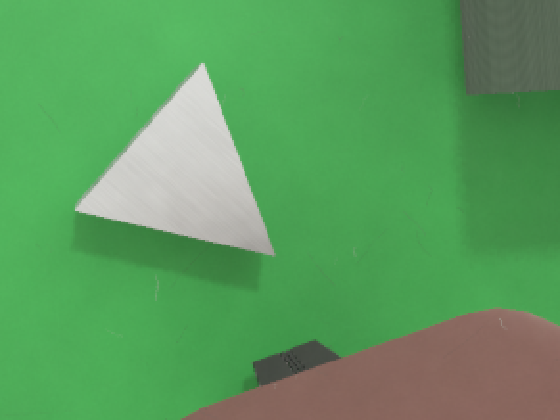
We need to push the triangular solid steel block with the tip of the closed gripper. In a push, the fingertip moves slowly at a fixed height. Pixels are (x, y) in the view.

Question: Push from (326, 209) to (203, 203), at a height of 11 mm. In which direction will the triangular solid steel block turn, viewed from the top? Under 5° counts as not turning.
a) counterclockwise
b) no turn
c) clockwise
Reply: c
